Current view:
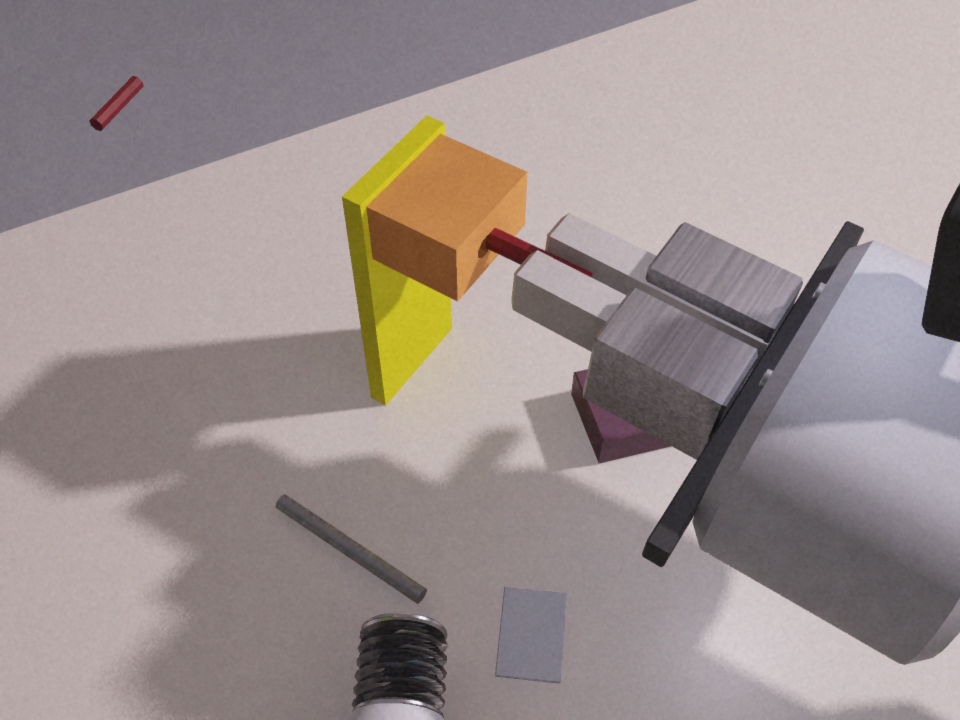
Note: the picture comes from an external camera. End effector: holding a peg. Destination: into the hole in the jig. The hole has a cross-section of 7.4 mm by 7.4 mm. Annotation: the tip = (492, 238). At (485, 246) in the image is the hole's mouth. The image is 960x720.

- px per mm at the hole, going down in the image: 3.4
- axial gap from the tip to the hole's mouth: 0.2 mm
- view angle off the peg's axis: 67°
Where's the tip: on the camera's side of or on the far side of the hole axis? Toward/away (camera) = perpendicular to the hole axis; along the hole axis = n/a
far side
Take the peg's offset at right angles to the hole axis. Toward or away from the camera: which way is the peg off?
Away from the camera
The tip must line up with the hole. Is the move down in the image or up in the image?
down
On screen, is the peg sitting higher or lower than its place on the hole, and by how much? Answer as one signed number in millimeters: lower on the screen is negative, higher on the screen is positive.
+3.1 mm
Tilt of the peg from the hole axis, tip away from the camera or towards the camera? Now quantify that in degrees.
1° away
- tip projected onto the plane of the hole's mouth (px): (491, 238)
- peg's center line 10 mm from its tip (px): (520, 251)
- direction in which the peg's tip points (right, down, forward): [-0.83, -0.44, 0.35]
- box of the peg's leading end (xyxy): [485, 227, 498, 248]
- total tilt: 1°
